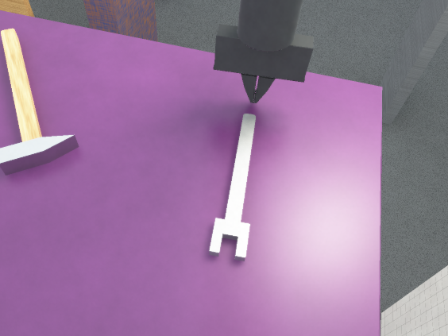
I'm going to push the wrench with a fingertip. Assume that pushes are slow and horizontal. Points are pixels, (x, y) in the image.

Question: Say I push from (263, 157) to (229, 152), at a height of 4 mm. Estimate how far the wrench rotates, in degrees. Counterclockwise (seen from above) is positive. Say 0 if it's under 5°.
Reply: 18
